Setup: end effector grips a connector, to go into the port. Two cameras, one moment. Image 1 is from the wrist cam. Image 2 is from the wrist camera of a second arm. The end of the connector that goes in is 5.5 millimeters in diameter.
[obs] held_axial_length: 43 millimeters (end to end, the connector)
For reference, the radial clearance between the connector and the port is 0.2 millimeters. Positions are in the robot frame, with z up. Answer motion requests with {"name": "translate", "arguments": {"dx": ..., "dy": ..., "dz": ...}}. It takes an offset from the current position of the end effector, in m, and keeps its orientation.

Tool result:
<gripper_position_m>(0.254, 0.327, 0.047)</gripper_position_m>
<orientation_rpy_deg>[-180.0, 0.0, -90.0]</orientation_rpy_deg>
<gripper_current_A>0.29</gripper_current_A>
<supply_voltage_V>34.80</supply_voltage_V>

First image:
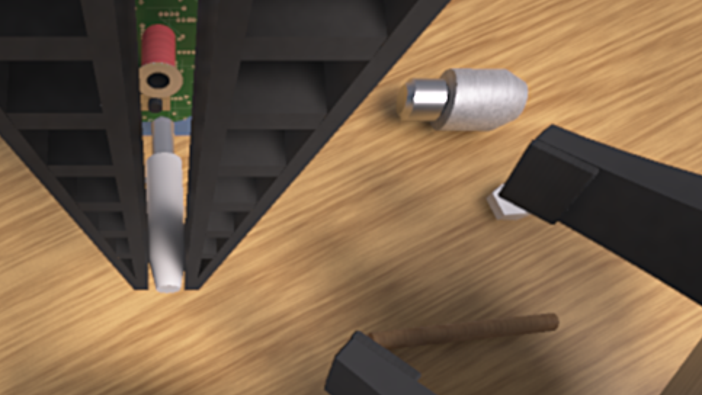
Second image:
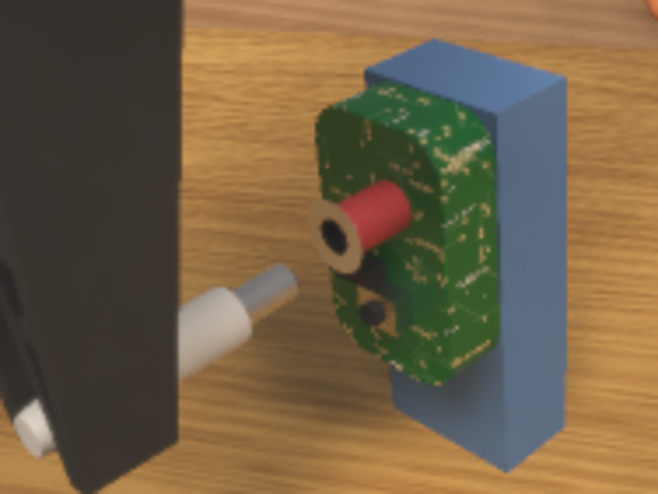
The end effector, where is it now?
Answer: (0.254, 0.327, 0.047)
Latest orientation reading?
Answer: [-180.0, 0.0, -90.0]
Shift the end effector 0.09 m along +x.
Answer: {"name": "translate", "arguments": {"dx": 0.090, "dy": 0.000, "dz": 0.000}}
